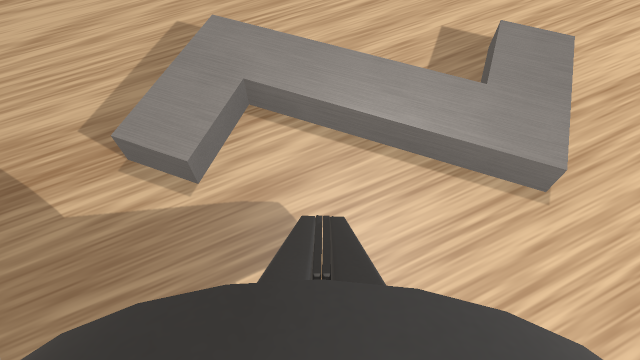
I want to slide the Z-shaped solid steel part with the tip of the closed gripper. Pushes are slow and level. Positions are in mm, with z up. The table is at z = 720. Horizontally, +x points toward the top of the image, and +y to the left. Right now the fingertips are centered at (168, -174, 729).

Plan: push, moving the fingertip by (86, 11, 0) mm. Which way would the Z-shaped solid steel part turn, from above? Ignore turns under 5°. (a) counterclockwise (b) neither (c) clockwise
c

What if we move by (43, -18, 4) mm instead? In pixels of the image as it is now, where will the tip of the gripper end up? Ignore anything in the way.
(375, 112)

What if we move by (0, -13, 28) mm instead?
(379, 181)

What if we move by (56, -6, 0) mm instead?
(337, 92)

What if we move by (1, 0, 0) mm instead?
(322, 231)
